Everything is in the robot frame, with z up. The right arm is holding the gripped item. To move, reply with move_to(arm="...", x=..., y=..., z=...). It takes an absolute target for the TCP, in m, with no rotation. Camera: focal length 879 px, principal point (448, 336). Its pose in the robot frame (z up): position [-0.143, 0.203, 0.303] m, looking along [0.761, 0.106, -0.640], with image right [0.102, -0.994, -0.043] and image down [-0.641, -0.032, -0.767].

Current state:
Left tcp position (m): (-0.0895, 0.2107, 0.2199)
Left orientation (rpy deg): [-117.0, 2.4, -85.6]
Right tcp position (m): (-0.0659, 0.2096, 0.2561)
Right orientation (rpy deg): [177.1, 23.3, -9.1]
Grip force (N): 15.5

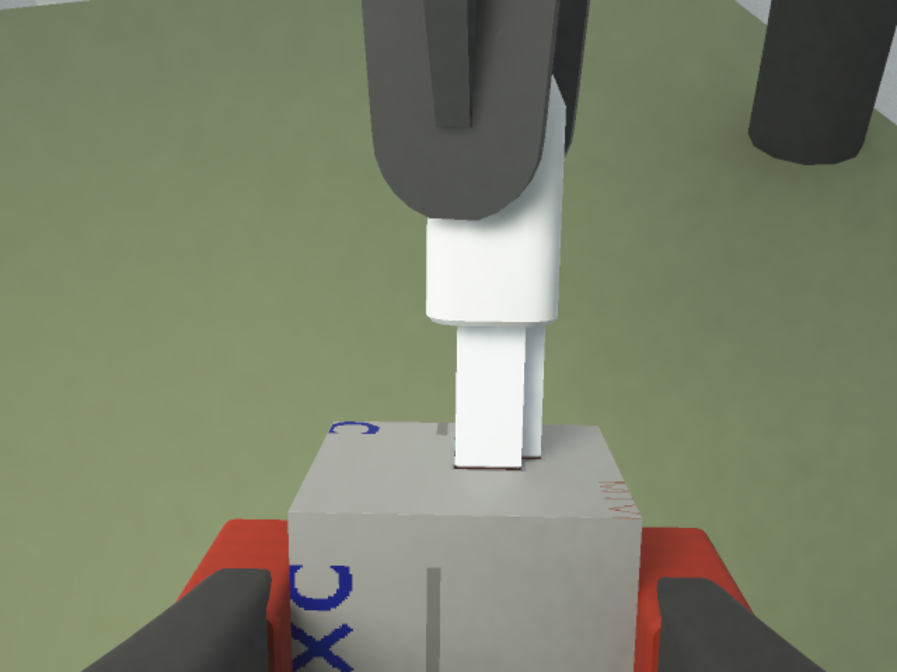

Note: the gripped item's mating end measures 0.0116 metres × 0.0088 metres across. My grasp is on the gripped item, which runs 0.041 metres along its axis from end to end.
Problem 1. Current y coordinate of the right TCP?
0.2096

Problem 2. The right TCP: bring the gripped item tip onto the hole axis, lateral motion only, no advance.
move_to(arm="right", x=-0.0659, y=0.2096, z=0.2561)
